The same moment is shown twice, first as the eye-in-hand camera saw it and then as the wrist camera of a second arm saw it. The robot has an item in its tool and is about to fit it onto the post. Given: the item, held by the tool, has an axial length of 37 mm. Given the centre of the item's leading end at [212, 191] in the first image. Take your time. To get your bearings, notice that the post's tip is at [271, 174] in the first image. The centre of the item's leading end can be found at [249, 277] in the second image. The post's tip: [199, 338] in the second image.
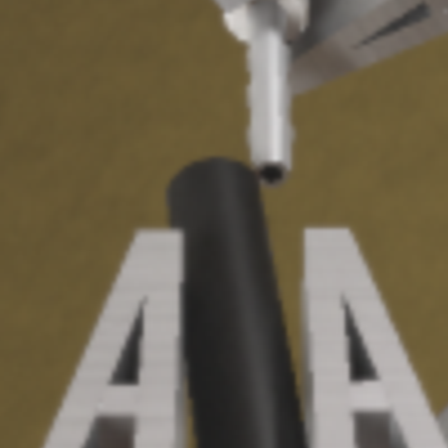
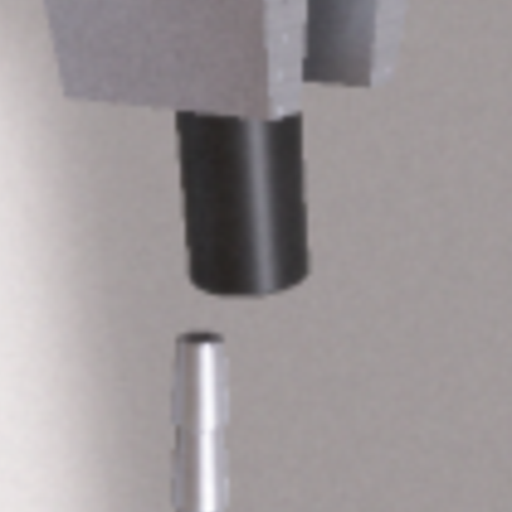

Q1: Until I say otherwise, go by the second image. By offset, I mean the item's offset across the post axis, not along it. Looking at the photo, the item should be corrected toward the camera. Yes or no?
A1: Yes

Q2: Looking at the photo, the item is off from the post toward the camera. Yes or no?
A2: No

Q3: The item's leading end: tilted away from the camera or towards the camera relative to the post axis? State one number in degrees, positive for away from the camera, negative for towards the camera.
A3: +5
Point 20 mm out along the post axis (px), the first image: [275, 327]
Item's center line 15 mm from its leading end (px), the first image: [230, 308]
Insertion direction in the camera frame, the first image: [-0.04, -0.59, 0.81]
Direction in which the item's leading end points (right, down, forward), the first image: [-0.15, -0.60, 0.79]
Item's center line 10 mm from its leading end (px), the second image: [240, 145]
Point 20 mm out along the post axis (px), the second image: [199, 58]
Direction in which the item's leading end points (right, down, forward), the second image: [0.08, 0.91, 0.41]
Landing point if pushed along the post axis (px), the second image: [249, 320]
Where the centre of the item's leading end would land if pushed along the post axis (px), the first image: [213, 167]
